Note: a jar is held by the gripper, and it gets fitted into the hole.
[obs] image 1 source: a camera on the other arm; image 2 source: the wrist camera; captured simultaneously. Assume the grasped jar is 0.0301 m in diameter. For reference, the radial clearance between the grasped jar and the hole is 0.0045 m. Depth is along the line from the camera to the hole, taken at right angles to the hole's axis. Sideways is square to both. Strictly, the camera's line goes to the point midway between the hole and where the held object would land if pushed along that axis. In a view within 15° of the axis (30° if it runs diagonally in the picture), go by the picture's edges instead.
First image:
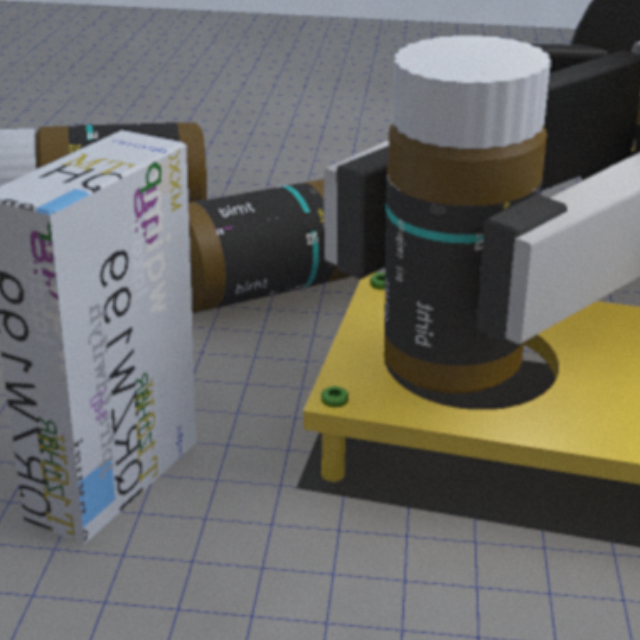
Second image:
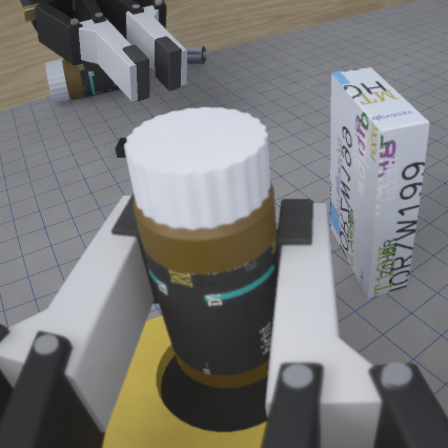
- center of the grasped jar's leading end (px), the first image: (452, 360)
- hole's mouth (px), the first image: (470, 358)
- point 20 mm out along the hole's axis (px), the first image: (479, 280)
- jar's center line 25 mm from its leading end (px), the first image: (458, 257)
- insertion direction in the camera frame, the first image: [0.00, 0.80, 0.60]
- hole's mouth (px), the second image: (227, 371)
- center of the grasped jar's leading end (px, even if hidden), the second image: (230, 348)
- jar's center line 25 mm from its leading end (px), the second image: (218, 286)
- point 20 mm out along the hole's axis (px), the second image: (213, 324)
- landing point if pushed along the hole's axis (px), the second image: (231, 353)
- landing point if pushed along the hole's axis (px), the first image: (451, 369)
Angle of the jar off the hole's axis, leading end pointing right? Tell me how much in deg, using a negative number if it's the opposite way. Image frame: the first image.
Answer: +2
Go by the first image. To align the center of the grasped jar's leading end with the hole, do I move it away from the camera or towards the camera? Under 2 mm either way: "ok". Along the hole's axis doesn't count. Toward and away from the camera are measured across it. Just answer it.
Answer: away
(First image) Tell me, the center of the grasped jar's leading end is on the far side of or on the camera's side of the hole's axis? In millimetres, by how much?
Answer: 5.1 mm to the camera's side
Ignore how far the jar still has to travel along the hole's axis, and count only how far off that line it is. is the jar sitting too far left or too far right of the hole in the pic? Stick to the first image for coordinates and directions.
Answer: too far left
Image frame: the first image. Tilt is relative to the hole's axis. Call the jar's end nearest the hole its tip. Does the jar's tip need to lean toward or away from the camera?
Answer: It needs to lean away from the camera.
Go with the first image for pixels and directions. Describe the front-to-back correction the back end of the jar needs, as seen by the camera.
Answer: Leaning toward the camera
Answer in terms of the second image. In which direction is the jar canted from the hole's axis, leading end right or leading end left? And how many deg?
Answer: 2 deg left
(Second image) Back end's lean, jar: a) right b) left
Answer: a
